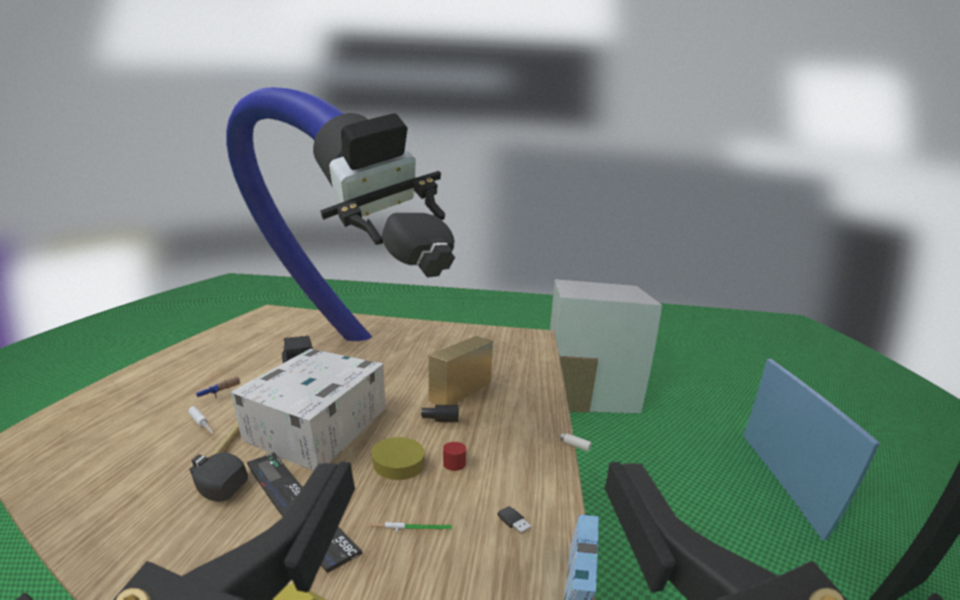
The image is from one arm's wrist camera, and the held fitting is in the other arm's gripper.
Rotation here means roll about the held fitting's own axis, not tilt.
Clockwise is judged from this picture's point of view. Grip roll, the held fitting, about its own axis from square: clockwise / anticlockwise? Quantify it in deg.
clockwise, 23°
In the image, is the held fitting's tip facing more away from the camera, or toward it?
toward
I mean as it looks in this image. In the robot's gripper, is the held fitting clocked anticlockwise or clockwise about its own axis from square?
clockwise
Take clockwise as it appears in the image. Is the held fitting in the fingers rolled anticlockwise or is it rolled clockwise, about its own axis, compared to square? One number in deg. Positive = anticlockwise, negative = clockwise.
-23
